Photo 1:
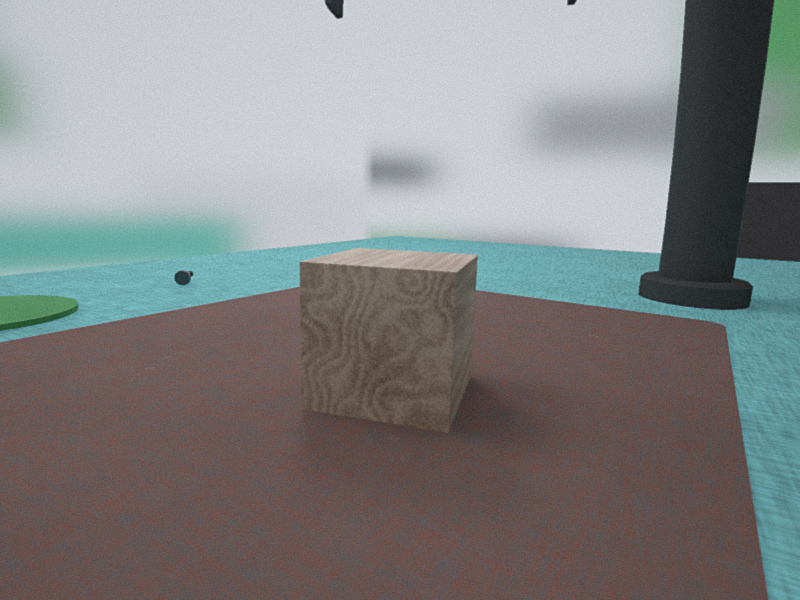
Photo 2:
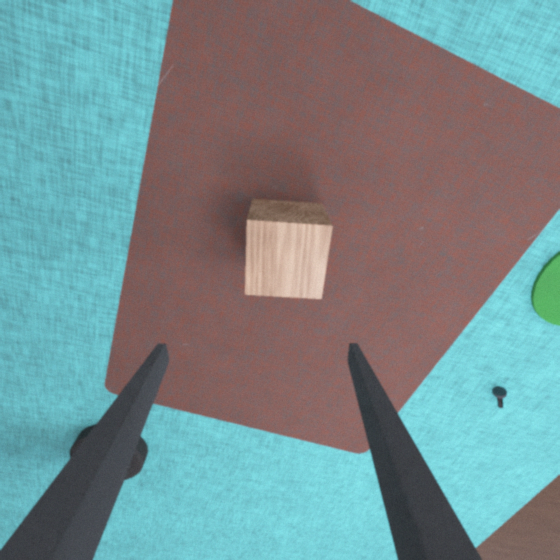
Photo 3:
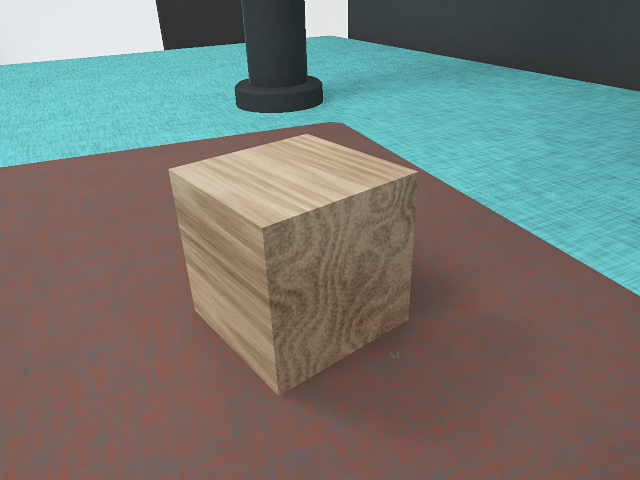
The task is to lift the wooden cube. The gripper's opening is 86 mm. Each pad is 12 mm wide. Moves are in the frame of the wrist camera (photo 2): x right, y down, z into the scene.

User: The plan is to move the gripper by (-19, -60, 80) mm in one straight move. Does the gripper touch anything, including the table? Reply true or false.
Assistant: true

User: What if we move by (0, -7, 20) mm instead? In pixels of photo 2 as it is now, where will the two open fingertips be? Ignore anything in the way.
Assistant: (180, 330) and (340, 329)

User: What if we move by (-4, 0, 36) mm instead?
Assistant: (183, 337) and (329, 337)

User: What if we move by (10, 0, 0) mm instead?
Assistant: (188, 351) and (368, 351)

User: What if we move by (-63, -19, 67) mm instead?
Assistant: (109, 302) and (236, 302)
